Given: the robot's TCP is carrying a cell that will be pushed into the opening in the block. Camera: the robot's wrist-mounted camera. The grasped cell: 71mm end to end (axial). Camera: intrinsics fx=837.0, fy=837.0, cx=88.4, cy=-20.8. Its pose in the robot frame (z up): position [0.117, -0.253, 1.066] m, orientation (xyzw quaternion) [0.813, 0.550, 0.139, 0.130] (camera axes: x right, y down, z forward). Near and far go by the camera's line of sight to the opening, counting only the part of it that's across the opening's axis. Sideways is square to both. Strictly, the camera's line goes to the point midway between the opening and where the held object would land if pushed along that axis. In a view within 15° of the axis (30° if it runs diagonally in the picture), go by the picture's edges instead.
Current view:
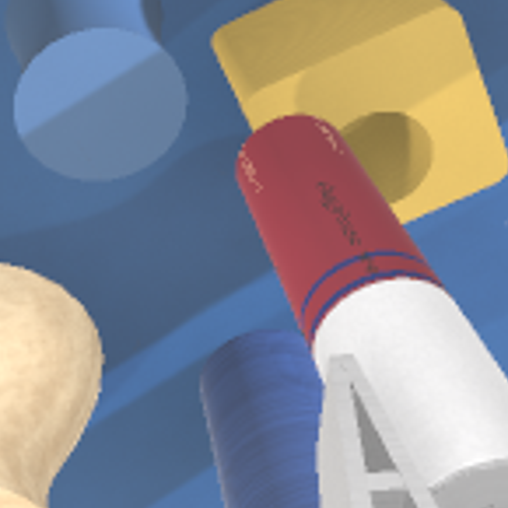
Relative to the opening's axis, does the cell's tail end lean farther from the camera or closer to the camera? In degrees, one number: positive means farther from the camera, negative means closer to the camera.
+0.1
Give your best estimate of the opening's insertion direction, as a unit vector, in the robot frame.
[0.00, 0.00, -1.00]
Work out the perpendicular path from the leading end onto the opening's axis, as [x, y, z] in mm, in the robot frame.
[13.9, 17.2, 0.0]
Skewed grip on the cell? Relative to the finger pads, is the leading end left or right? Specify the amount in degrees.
0.9 deg left
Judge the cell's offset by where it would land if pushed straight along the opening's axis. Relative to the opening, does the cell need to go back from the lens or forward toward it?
Back from the lens, 17.1 mm.
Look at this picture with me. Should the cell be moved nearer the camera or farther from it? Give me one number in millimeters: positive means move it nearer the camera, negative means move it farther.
-17.1 mm
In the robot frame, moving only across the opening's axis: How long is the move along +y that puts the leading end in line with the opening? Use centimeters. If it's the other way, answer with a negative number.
+1.72
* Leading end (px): (291, 162)
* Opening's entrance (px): (377, 161)
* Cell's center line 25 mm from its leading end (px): (339, 251)
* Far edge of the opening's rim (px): (400, 200)
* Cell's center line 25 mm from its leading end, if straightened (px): (339, 251)
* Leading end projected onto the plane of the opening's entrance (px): (277, 137)
